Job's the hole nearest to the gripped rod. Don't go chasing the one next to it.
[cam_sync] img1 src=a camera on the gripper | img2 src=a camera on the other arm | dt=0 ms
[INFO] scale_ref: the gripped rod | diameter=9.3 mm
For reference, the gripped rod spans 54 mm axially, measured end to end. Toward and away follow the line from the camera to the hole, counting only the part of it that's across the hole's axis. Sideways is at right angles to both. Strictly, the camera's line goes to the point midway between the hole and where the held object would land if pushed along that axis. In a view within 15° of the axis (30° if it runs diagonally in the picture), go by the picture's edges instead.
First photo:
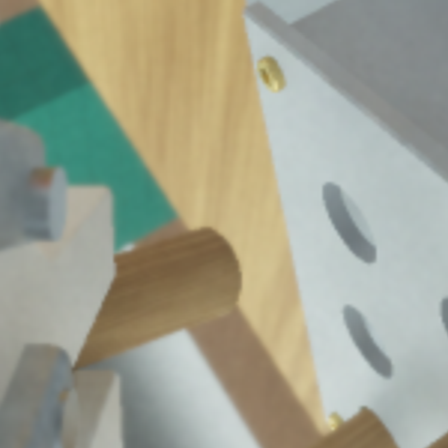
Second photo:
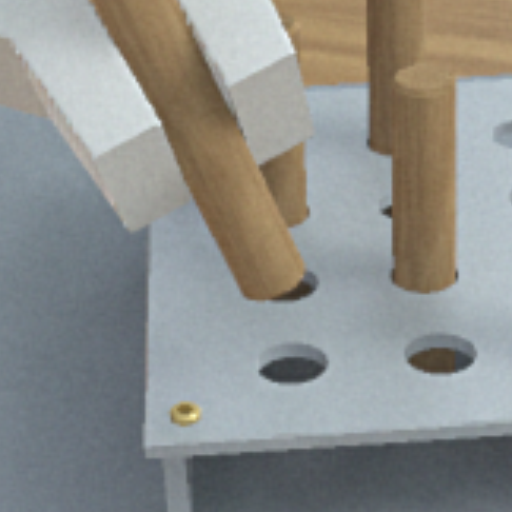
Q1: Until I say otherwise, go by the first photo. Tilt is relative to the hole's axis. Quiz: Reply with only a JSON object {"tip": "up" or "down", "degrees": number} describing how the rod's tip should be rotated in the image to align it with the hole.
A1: {"tip": "up", "degrees": 10}

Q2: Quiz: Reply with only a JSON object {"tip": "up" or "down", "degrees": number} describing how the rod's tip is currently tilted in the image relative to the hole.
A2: {"tip": "down", "degrees": 10}

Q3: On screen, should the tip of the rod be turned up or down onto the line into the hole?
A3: up

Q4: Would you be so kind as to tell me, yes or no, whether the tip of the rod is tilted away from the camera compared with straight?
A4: Yes

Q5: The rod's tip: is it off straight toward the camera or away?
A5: Away, by 19°.

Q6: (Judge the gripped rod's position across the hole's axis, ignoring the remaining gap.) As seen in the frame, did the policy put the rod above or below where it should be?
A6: Above

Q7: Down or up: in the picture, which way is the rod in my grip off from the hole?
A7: up
